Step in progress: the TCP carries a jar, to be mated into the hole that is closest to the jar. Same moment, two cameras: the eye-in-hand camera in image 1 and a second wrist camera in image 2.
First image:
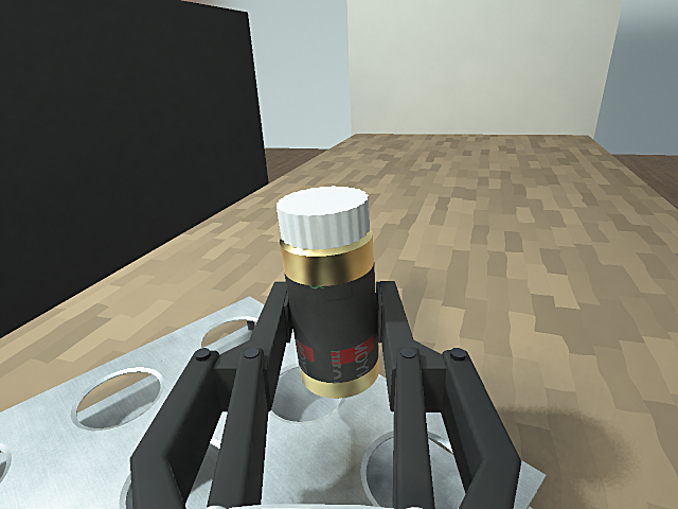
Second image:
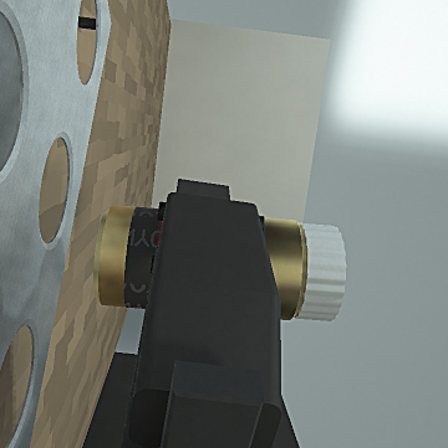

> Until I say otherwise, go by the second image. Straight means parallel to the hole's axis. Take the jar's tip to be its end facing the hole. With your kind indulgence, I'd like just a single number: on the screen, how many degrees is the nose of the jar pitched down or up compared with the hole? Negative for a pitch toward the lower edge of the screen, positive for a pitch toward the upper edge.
-1.8°
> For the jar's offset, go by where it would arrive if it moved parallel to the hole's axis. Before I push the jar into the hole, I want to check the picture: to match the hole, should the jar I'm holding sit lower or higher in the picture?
higher
